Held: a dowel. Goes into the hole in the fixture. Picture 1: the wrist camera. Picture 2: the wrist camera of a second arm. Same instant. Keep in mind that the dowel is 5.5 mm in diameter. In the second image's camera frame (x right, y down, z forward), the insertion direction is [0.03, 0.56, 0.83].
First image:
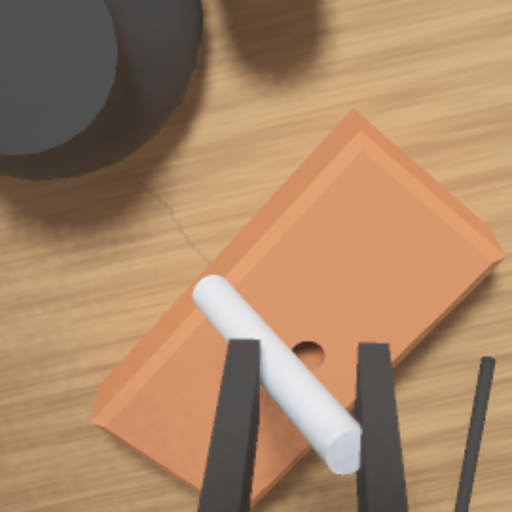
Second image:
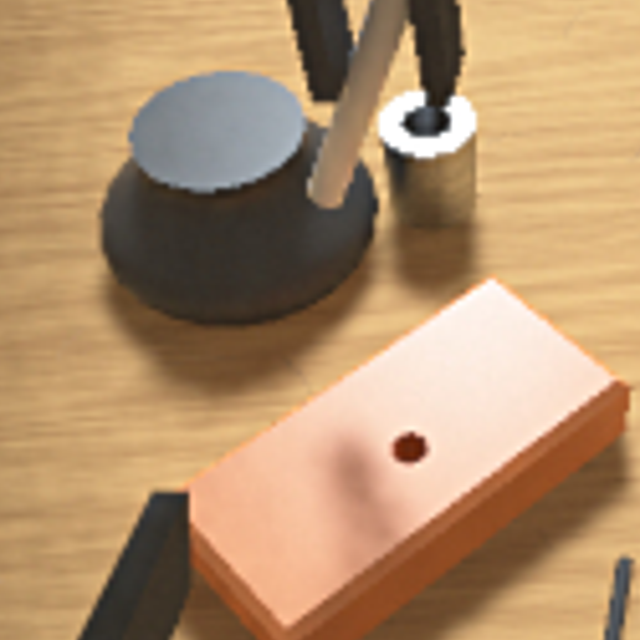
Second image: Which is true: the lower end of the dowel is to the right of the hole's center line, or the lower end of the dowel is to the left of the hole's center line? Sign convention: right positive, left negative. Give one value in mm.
-6.6
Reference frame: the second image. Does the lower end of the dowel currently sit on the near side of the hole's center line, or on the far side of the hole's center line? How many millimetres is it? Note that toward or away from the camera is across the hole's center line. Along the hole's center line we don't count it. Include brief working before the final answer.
The second image: tip at (325, 193), hole at (409, 448)
The first image: tip at (211, 293), hole at (307, 356)
Let g be the gap along the axis, d the offset away from the second image's camera, and s the offset to the right in the second image
s ≈ -6.6 mm
In the second image it looks 39.9 mm out along the axis: 0.57 g + 0.82 d + 0.02 s = 39.9
In the first image it looks -10.1 mm out along the axis: 0.49 g - 0.86 d - 0.17 s = -10.1
Solving: g = 28.3 mm, d = 29.2 mm
=> 29.2 mm to the far side
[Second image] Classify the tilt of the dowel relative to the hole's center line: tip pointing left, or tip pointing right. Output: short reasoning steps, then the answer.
Tip at (325, 193)
30 mm back along its center line: (378, 41)
If it were straight, that would be at (295, 24)
The difference has a component of 79.8 px right
At about 7.7 px/mm, that's 79.8 / 7.7 = 10.4 mm
Its rear end leans asin(10.4 / 30) = 20° that way, so its tip points left
=> left
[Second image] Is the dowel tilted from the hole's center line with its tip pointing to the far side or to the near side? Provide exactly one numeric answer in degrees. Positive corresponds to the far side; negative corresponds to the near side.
+6
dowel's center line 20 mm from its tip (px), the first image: (267, 357)
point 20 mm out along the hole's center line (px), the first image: (314, 418)
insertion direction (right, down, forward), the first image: [-0.10, -0.44, 0.89]
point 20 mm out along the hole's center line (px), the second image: (399, 370)
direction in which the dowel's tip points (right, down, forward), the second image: [-0.33, 0.49, 0.81]
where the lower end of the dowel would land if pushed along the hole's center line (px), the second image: (347, 315)
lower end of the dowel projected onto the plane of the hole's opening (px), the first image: (215, 216)
